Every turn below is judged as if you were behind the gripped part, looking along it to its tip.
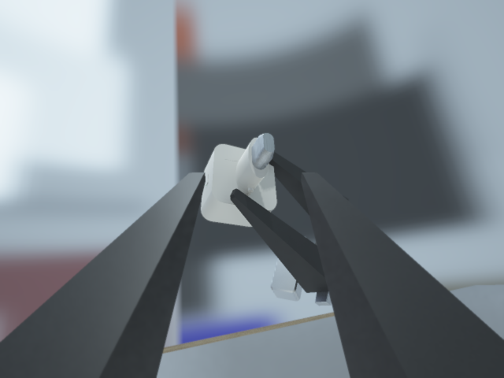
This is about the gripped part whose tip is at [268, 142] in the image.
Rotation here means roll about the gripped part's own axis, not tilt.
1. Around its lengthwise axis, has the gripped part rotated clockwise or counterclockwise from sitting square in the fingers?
Clockwise

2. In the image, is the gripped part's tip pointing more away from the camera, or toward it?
Toward

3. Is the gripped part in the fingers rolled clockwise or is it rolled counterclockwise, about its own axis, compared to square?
Clockwise
